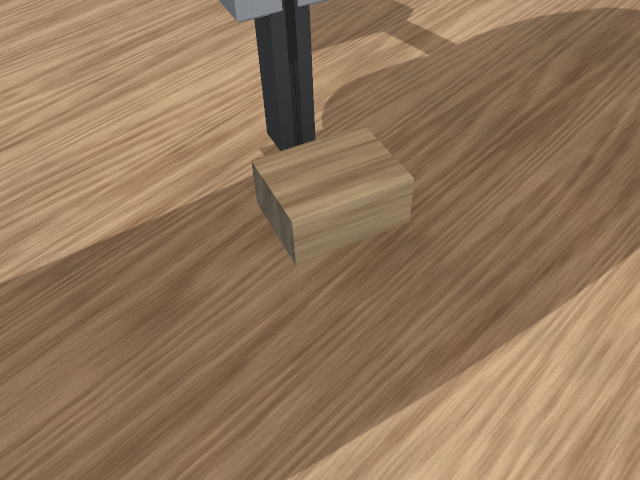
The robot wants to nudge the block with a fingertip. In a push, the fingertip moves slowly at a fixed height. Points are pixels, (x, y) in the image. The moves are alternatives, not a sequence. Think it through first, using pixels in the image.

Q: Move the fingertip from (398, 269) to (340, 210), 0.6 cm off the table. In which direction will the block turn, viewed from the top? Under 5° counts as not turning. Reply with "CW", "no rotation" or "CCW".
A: Center of mass: (331, 191)
The line of the push goes through the center of mass.
That leaves almost no lever to turn it.
Answer: no rotation

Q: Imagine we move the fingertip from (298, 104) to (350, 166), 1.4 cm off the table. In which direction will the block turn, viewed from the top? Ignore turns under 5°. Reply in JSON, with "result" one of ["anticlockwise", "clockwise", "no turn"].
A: Center of mass: (331, 191)
Looking along the push, its line passes 1.1 cm left of the center of mass.
Pushing on the left turns it clockwise.
Answer: {"result": "clockwise"}
